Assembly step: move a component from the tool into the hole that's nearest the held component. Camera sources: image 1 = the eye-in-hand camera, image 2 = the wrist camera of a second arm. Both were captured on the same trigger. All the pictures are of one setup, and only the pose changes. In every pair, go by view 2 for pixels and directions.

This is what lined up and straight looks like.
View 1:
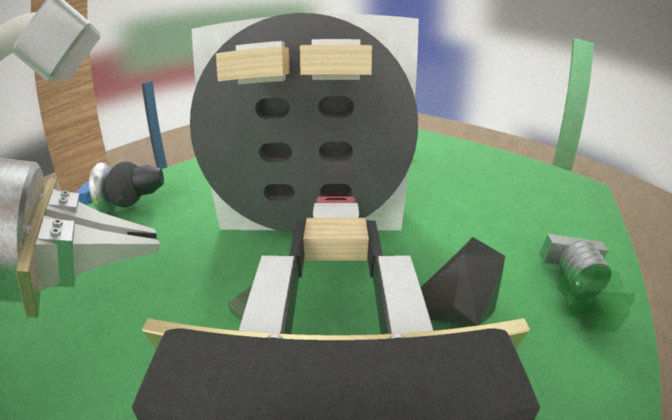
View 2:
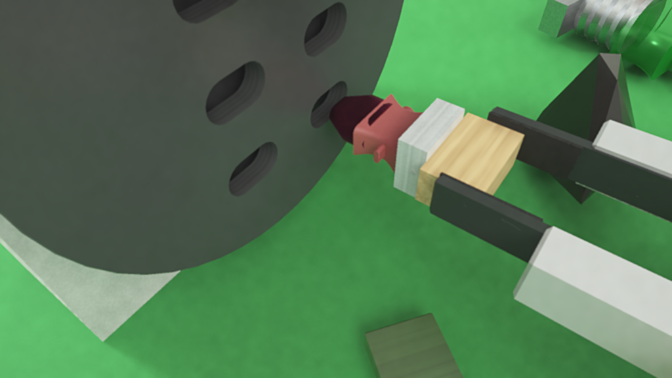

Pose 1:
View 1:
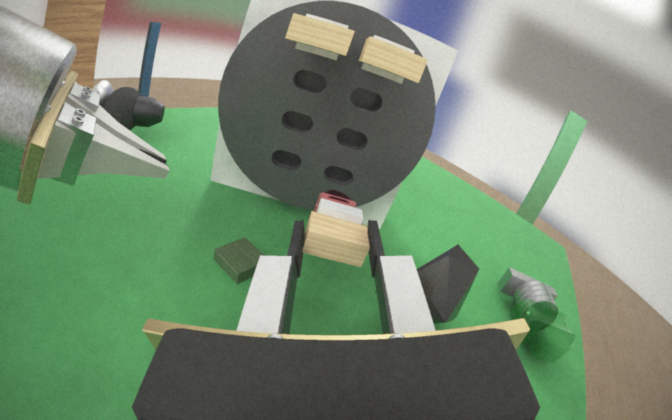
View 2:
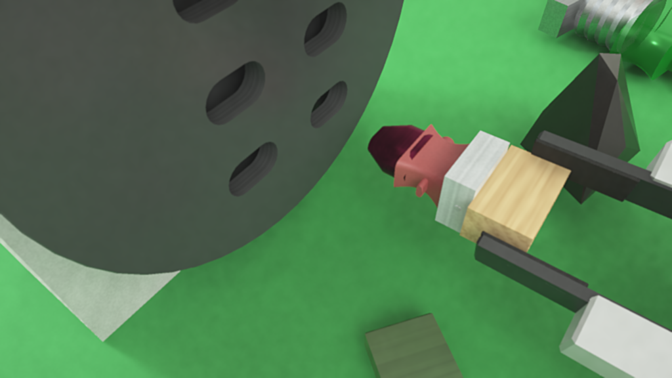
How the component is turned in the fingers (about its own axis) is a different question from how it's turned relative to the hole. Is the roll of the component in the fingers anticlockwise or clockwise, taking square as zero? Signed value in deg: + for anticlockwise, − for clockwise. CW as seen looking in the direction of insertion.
-18
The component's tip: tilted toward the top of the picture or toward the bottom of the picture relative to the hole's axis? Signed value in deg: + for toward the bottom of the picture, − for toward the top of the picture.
0
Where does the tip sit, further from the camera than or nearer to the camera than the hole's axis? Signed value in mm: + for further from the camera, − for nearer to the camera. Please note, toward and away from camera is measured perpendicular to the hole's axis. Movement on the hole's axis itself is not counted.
4
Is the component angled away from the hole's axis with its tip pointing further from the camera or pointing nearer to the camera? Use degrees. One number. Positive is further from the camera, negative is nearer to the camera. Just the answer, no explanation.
0
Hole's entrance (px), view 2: [329, 104]
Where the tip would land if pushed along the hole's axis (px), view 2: [329, 117]

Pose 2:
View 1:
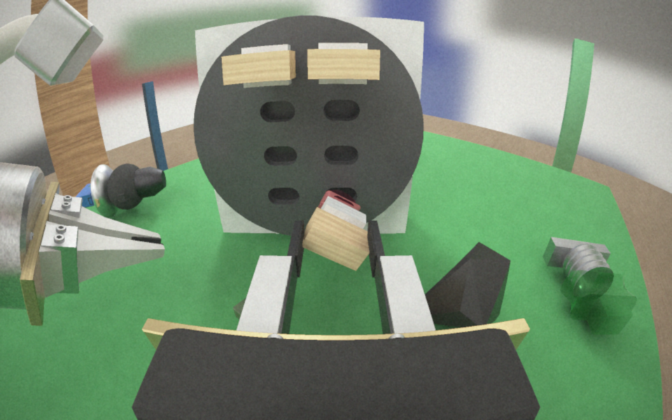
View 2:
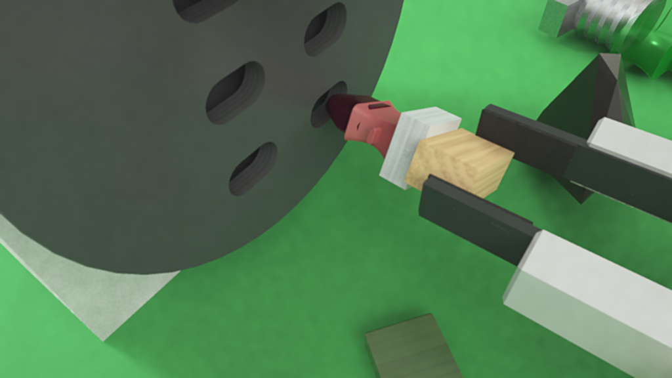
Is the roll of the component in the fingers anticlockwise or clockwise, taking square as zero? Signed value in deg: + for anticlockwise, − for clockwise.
-27
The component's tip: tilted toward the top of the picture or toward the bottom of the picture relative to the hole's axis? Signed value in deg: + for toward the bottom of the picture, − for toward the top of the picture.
-2
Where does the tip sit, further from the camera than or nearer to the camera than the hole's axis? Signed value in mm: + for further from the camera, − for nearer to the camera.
-1
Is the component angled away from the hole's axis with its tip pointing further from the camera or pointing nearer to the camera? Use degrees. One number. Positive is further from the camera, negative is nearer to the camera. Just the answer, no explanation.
3
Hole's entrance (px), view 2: [329, 104]
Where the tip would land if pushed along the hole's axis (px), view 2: [329, 100]

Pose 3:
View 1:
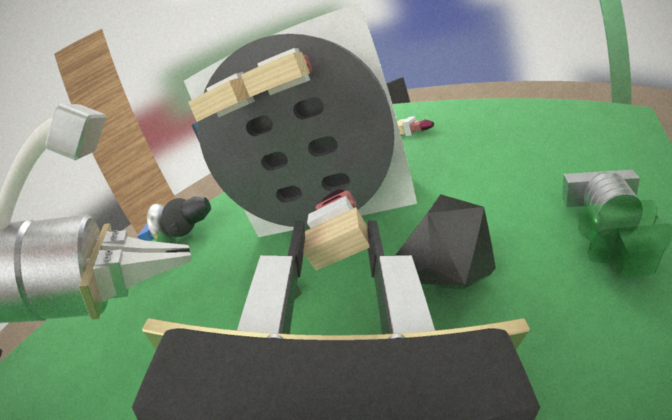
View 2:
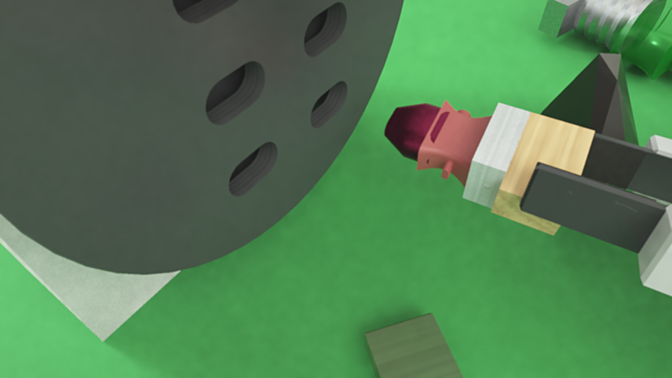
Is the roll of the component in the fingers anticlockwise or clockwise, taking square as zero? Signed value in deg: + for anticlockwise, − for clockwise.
29
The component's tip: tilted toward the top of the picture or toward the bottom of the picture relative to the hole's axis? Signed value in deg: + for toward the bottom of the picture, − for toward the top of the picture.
5
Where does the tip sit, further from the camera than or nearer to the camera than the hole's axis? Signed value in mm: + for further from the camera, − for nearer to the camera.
2
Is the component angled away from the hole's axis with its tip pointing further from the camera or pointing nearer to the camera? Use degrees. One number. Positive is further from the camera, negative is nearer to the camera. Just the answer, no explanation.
-6
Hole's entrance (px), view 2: [329, 104]
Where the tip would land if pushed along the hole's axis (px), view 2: [335, 97]
